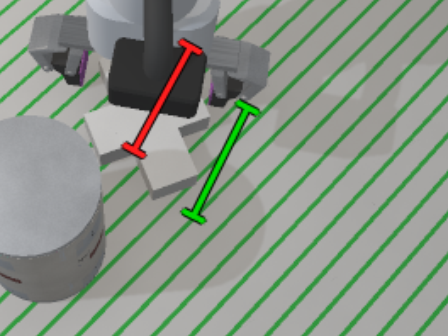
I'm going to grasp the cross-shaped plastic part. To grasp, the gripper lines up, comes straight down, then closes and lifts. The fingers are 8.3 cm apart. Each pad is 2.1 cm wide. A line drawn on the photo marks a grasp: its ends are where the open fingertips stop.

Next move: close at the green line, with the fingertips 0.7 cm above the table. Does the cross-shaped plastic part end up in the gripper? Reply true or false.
false
